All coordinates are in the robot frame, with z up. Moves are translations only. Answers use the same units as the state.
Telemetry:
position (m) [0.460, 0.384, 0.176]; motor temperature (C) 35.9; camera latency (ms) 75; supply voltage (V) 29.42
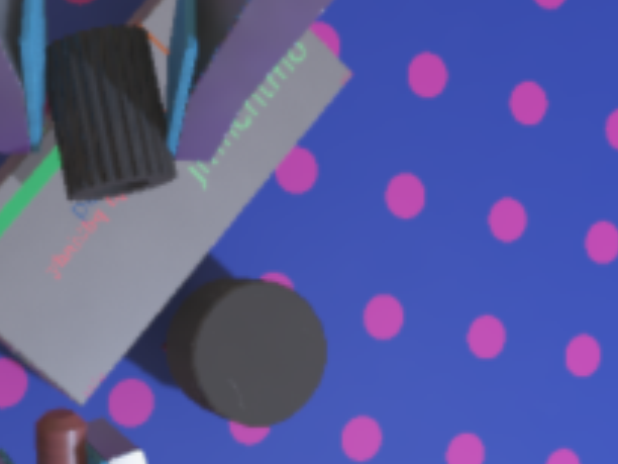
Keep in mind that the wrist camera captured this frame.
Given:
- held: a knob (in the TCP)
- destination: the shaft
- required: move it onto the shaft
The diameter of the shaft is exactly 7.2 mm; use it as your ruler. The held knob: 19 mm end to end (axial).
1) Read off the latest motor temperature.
35.9 C
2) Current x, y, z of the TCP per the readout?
[0.460, 0.384, 0.176]
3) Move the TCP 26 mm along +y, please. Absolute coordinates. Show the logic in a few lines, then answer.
Now at [0.460, 0.384, 0.176]
Move by [0.000, 0.026, 0.000]
x: 0.460 + 0.000 = 0.460
y: 0.384 + 0.026 = 0.410
z: 0.176 + 0.000 = 0.176
Answer: [0.460, 0.410, 0.176]
